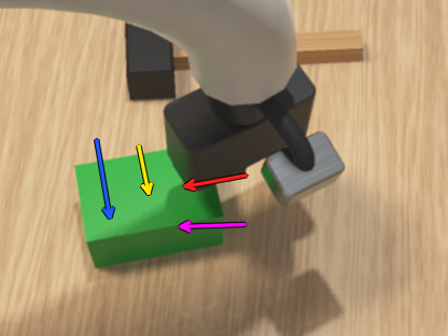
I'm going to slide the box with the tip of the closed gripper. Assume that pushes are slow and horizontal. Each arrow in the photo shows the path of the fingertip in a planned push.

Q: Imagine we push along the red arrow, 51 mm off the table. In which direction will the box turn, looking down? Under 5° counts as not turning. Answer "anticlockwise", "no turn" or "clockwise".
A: no turn

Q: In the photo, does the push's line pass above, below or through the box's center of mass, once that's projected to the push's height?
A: Through it

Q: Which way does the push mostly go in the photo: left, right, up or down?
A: left

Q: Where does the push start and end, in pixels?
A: From [245, 175] to [185, 186]
